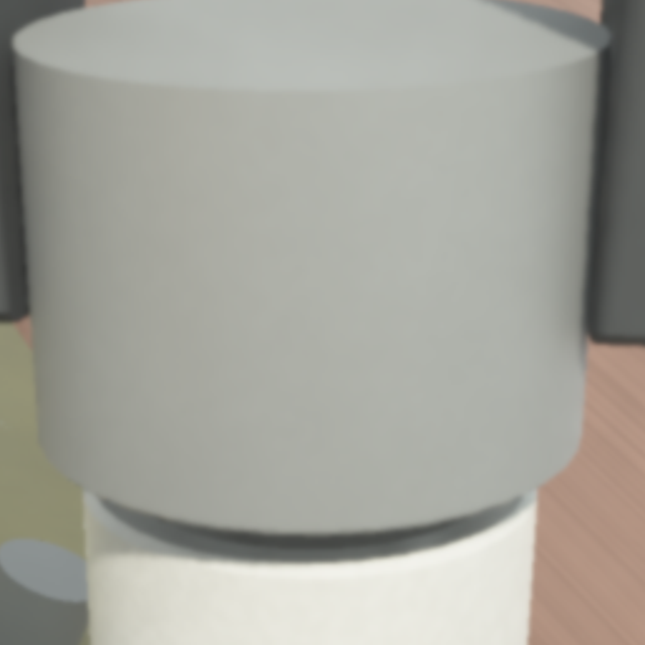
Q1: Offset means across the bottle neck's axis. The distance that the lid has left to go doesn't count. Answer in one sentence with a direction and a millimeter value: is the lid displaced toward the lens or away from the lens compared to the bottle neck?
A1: It is displaced 1.5 mm toward the lens.

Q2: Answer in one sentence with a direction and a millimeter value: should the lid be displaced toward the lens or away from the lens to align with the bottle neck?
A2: It should be displaced 1.5 mm away from the lens.

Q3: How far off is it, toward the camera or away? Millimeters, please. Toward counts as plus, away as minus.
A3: +1.5 mm
